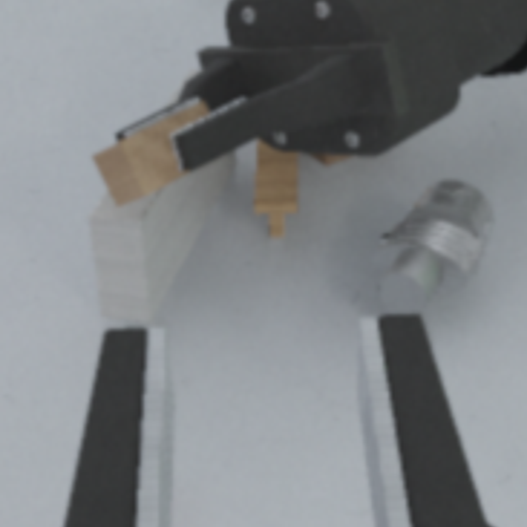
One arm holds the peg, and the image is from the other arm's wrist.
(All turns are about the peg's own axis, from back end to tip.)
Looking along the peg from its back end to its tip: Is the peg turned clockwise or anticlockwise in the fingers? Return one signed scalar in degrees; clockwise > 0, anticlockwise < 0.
17
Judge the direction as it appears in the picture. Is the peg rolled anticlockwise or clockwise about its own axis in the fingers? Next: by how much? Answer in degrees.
17° anticlockwise
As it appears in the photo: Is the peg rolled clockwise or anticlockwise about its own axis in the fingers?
Anticlockwise
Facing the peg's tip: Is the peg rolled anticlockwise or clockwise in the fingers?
Anticlockwise
